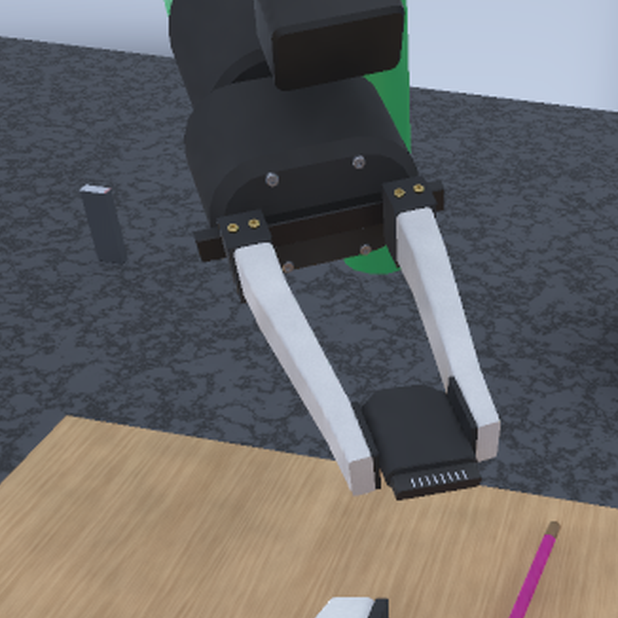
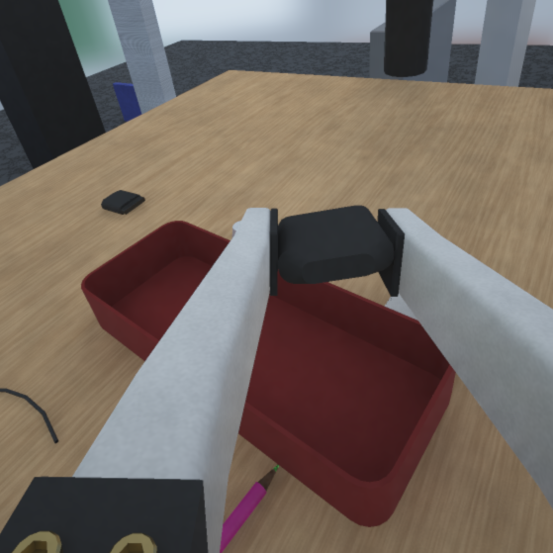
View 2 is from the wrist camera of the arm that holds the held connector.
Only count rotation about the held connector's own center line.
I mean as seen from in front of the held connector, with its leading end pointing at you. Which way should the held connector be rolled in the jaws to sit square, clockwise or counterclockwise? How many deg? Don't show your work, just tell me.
counterclockwise, 10 degrees
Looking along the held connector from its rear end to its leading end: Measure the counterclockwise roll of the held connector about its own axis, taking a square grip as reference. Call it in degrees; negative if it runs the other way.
10
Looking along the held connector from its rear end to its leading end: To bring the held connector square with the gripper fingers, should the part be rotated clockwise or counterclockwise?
clockwise
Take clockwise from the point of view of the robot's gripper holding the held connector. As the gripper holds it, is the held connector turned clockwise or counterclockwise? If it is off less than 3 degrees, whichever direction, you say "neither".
counterclockwise
